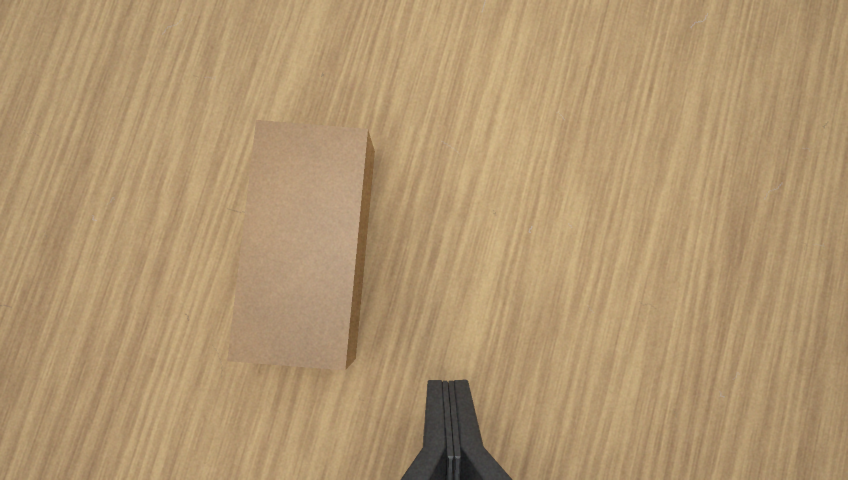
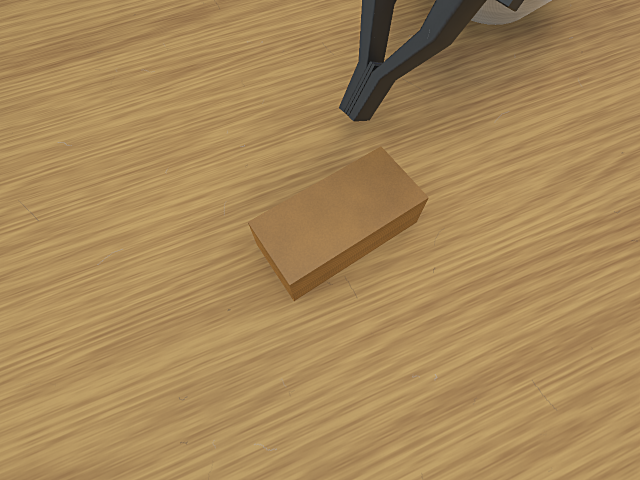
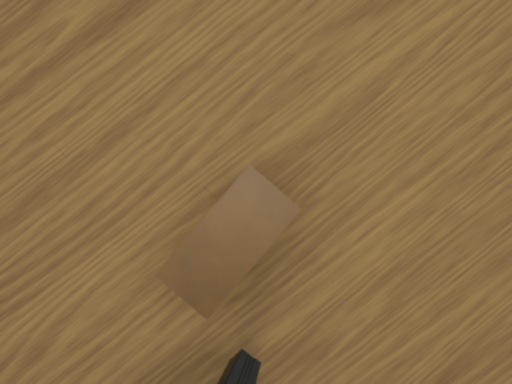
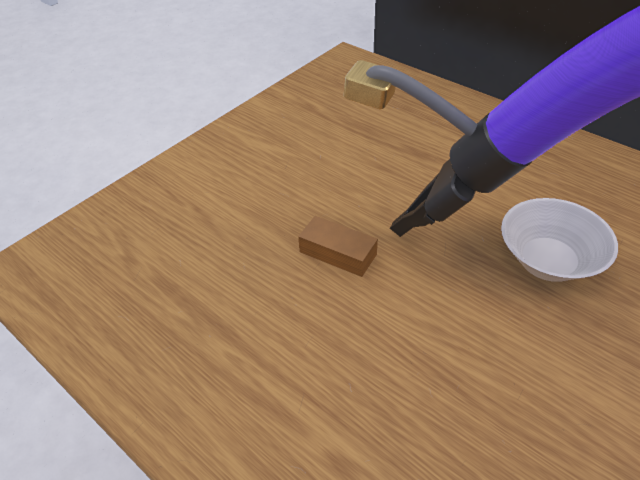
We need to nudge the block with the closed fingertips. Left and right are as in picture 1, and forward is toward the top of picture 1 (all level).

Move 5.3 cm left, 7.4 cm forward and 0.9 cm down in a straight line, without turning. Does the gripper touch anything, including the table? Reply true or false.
true
